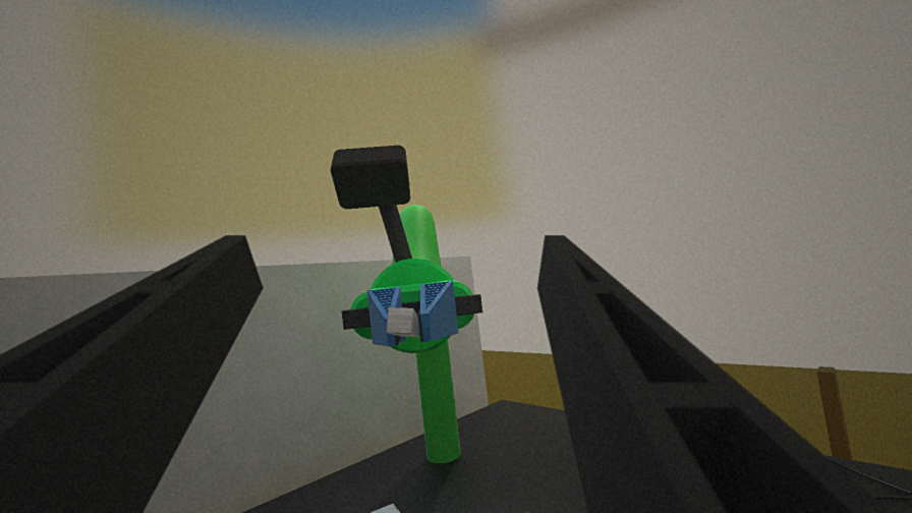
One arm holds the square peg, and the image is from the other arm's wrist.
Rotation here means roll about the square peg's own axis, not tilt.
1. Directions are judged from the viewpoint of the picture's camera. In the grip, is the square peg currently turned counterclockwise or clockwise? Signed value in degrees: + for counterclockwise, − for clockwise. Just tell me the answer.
-9

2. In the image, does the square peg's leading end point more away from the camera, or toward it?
Toward

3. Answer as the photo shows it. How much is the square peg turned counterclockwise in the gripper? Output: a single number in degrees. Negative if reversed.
-9

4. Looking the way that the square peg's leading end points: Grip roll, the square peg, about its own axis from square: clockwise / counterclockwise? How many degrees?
9 degrees counterclockwise
